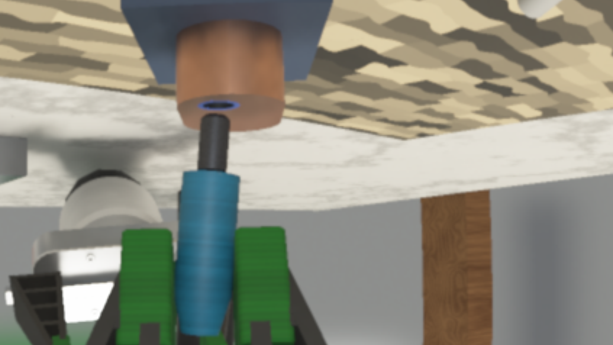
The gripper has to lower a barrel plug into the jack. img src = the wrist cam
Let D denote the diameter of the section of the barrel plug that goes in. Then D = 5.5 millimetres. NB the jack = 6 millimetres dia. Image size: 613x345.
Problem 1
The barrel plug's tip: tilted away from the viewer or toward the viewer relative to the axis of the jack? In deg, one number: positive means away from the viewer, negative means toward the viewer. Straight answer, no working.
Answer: 0
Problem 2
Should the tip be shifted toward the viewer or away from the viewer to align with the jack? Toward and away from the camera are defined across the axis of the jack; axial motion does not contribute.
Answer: away
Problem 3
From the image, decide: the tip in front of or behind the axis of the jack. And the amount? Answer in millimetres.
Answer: 3 mm in front
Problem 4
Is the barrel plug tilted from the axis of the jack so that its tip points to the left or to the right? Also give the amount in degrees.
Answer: 5° right
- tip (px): [215, 115]
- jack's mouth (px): [218, 105]
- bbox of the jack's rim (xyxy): [202, 101, 234, 109]
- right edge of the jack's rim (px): [234, 105]
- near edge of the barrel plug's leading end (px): [215, 113]
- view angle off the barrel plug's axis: 78°
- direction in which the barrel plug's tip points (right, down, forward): [0.08, -1.00, 0.03]
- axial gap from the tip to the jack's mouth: 3 mm
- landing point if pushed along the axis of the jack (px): [215, 101]
